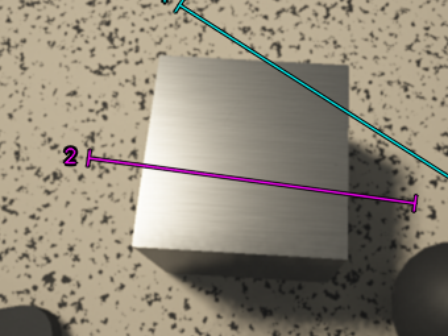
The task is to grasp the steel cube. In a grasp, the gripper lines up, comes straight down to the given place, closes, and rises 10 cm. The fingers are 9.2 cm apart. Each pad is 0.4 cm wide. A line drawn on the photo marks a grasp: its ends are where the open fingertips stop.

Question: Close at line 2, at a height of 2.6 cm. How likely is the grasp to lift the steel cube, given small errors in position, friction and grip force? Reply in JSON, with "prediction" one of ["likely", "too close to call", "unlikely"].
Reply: {"prediction": "likely"}
